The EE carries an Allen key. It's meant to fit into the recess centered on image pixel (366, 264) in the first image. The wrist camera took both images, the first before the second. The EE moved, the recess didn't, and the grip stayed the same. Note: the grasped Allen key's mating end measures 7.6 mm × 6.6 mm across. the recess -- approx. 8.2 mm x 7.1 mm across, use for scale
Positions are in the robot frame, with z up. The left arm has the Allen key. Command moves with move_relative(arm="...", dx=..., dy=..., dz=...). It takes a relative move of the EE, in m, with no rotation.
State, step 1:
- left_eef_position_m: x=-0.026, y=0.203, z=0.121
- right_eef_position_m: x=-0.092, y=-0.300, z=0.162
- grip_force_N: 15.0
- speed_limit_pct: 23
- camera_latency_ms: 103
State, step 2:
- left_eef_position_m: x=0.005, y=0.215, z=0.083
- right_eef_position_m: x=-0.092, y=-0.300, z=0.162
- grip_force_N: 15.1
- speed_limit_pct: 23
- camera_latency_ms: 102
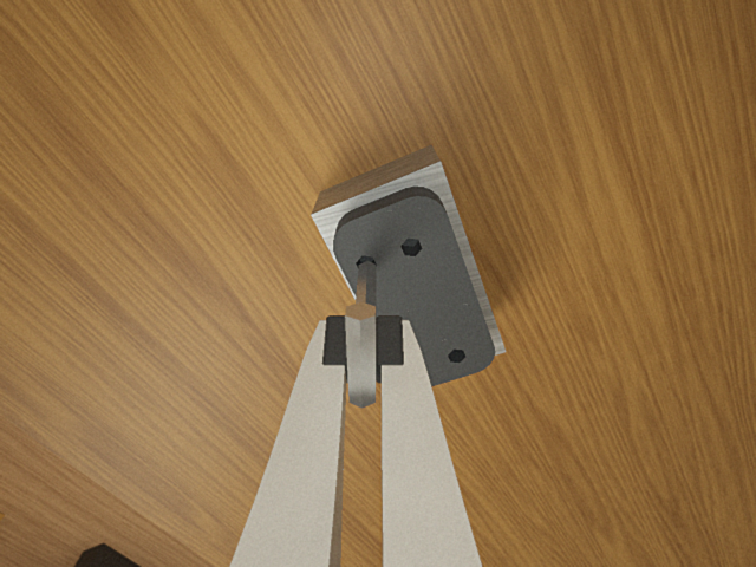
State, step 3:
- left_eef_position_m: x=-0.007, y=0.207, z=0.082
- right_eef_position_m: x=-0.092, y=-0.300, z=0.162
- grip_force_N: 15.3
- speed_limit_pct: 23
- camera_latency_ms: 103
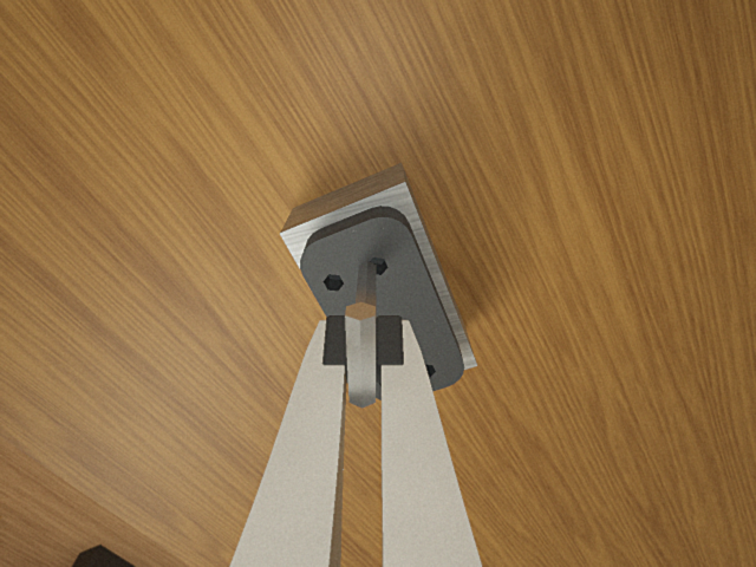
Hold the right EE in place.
move_relative(arm="right", dx=0.000, dy=0.000, dz=0.000)
